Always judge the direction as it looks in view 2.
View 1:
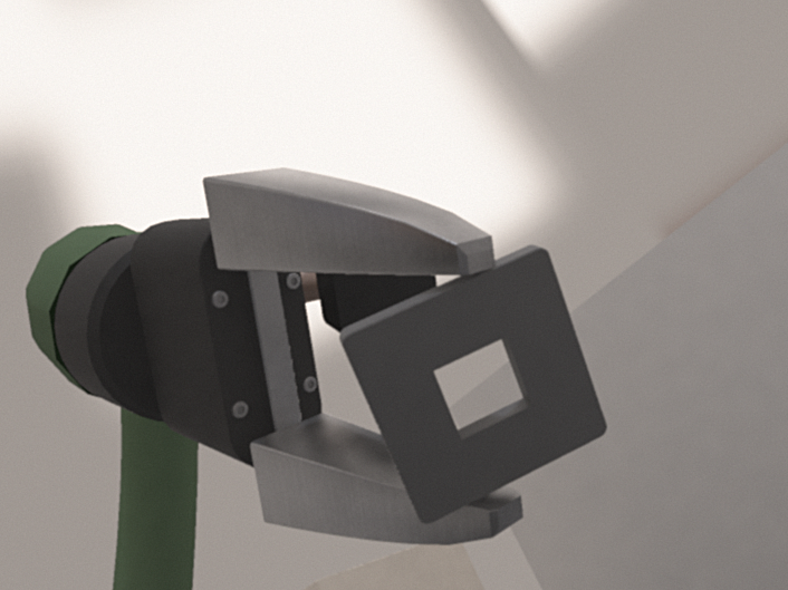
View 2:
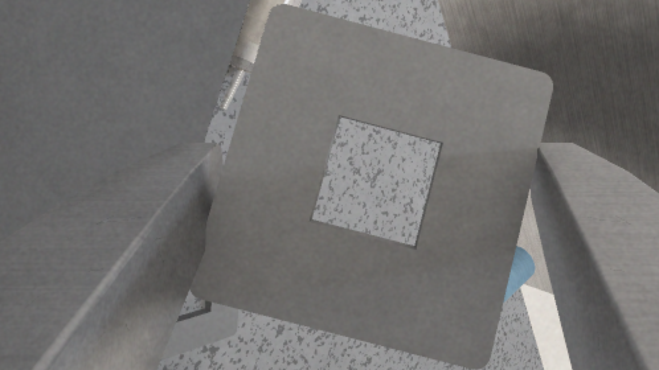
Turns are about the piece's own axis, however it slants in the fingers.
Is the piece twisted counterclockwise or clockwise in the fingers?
clockwise
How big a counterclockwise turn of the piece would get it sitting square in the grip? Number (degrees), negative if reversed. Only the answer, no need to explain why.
15
